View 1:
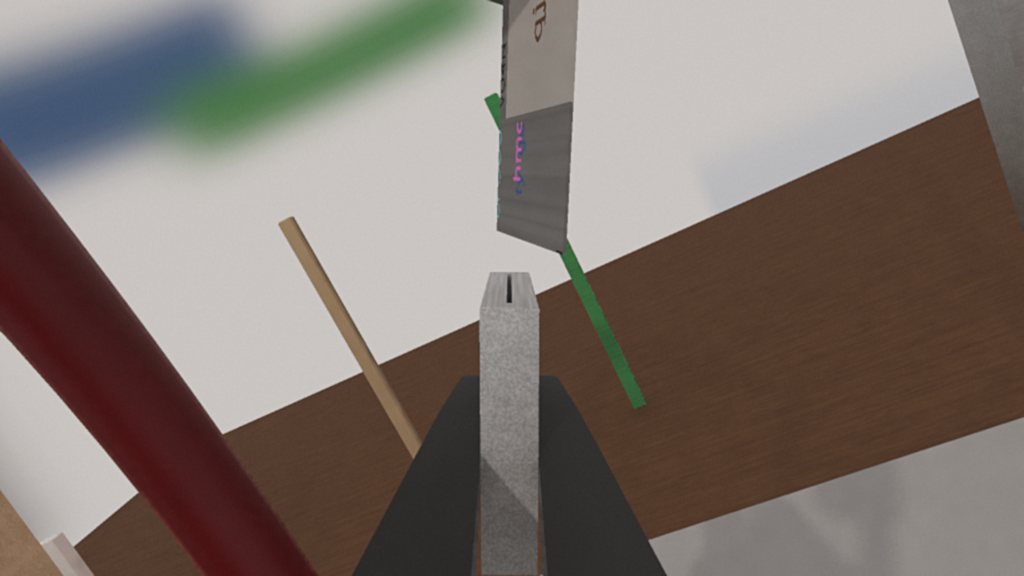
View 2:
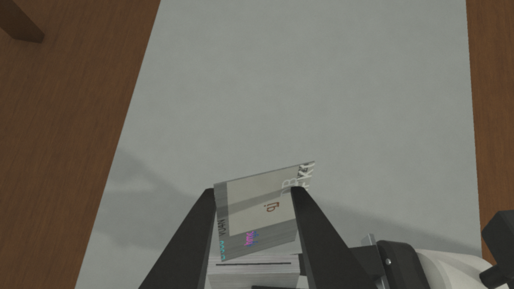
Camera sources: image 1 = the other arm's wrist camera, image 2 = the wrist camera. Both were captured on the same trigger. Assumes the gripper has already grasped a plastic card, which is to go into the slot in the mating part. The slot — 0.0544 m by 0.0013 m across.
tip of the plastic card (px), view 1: (525,241)
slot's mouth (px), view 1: (509,286)
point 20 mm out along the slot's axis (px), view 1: (509,211)
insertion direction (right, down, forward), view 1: [0.00, 0.99, 0.14]
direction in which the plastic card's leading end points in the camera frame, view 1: [-0.03, 0.98, 0.18]
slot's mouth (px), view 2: (253,264)
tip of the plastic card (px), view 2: (259,250)
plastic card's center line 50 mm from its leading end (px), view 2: (262,211)
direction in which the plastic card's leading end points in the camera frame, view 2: [-0.03, 0.71, 0.71]
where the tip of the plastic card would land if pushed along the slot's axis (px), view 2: (259,258)
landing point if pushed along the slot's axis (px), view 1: (525,288)

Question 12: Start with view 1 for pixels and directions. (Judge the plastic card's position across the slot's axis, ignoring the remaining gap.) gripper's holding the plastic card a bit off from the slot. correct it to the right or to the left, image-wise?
to the left

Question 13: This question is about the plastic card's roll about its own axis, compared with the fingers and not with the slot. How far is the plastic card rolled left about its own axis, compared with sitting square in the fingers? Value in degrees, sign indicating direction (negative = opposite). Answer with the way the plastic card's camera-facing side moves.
-17

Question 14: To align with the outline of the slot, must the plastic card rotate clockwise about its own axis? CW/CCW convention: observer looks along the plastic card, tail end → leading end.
yes

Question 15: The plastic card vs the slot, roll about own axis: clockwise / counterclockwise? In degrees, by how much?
counterclockwise, 17°

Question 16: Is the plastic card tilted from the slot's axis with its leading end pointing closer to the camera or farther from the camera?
farther

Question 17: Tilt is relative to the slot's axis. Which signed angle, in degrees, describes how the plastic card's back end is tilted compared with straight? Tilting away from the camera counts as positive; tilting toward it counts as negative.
-2°

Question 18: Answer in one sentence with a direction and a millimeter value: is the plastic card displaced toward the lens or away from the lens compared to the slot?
It is displaced 4.2 mm toward the lens.
